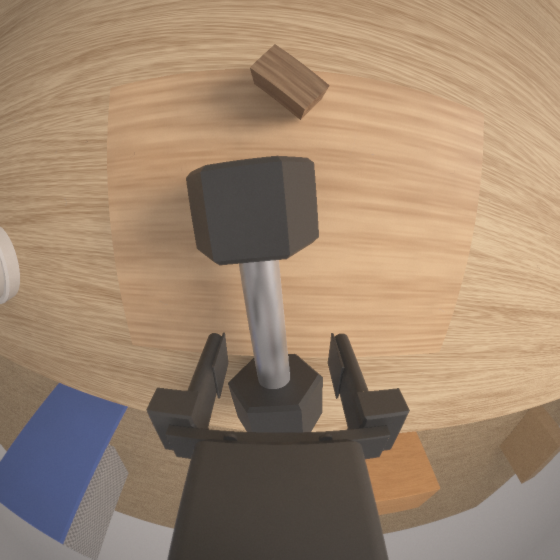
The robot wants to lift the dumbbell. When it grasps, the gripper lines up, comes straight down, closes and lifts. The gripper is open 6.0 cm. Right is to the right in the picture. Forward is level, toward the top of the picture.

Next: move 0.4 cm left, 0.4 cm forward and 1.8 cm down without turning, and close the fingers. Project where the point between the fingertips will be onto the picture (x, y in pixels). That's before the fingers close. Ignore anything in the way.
(271, 327)

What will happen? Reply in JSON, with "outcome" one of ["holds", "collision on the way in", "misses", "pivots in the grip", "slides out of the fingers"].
{"outcome": "slides out of the fingers"}

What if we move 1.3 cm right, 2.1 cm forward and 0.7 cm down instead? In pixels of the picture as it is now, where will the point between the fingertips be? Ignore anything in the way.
(301, 312)

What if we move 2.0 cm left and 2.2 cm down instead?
(248, 328)

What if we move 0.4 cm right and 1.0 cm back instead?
(285, 361)

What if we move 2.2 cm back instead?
(277, 376)

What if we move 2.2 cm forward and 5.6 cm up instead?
(277, 389)

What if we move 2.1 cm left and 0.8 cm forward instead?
(241, 336)

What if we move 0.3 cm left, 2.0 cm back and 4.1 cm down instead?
(274, 338)
